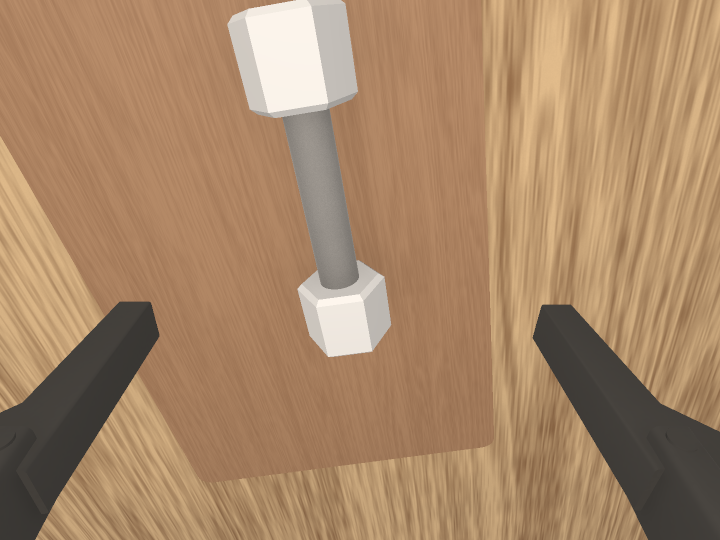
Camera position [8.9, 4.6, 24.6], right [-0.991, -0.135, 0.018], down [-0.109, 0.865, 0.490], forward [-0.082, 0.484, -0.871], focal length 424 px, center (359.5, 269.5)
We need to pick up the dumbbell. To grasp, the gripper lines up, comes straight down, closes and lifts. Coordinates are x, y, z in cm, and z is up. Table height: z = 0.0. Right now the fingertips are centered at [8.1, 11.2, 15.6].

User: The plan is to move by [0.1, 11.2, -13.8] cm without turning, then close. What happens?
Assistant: It slips out as the fingers close.
